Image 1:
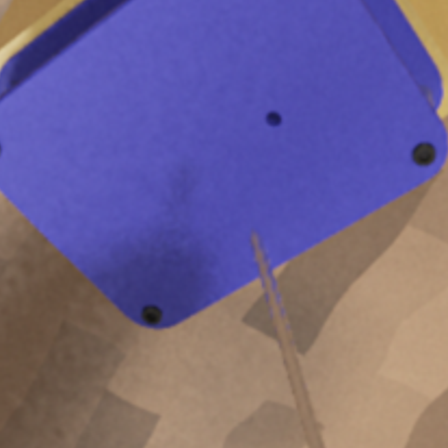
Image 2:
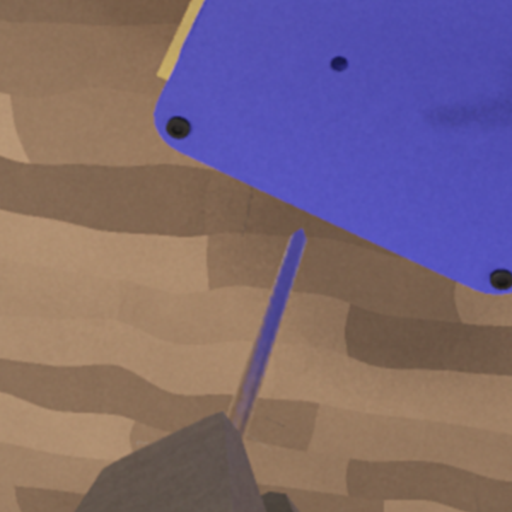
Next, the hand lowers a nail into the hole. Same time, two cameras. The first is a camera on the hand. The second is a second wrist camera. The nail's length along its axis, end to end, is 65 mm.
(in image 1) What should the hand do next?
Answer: Tilt the nail's back end 15° to the left, pivoting on its tip. Shift the nail 0.9 mm to the right and 3.9 mm further from the camera. Then guide it straight in.
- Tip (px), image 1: (252, 228)
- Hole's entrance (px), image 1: (273, 120)
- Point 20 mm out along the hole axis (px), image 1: (265, 177)
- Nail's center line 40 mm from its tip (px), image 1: (306, 412)
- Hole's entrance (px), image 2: (339, 64)
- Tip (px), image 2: (301, 229)
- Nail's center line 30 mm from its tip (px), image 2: (257, 362)
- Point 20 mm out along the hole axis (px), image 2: (335, 127)
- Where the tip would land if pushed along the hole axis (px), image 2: (319, 74)
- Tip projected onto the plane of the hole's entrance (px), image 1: (271, 99)
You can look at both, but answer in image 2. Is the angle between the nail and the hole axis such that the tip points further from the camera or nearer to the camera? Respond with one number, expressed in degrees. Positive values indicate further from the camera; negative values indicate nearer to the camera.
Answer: 14
